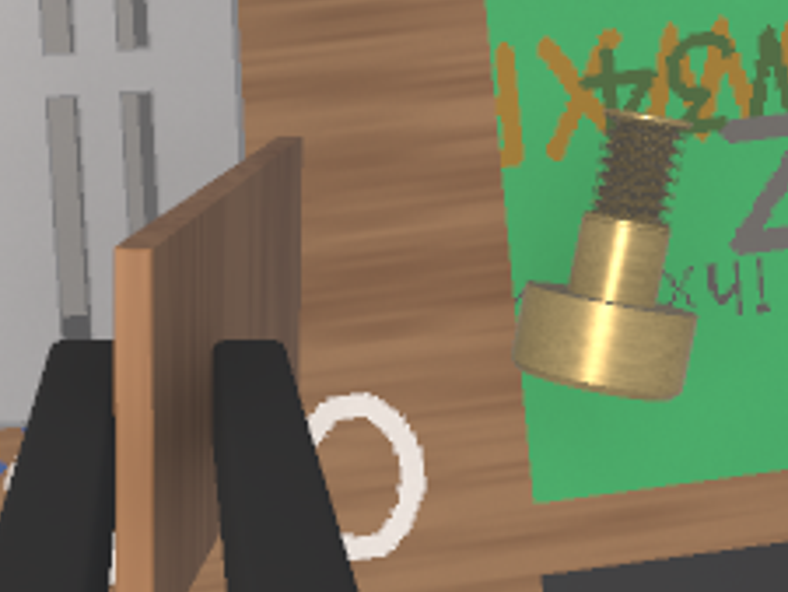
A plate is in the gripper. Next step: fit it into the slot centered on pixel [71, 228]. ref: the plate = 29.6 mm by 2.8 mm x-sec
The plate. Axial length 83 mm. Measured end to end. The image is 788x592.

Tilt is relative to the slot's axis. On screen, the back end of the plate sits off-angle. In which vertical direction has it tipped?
Down
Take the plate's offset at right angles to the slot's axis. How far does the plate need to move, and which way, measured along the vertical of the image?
4.0 mm toward the top
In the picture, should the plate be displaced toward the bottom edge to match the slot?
No
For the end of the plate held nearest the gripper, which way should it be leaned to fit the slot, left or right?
right
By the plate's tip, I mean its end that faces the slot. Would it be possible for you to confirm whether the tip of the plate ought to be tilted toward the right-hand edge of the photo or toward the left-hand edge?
It ought to be tilted toward the left-hand edge.
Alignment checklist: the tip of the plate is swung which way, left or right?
right
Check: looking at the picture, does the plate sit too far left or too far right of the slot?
Too far right
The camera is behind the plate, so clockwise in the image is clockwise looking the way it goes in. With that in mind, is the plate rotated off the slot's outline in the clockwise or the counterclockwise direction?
It's rotated off in the clockwise direction.
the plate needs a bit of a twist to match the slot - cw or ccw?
ccw
